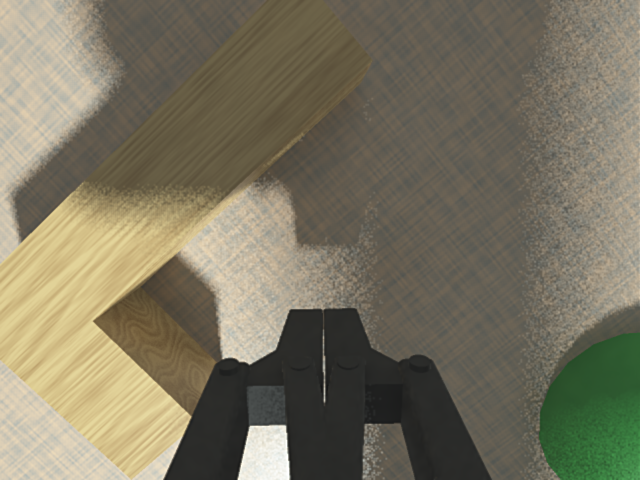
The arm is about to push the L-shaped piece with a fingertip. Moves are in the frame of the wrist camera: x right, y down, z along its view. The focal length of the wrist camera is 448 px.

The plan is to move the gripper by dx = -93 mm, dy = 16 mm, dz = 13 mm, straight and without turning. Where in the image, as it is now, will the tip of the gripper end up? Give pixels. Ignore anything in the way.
(22, 367)

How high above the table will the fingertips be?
15 mm

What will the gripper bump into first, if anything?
The L-shaped piece
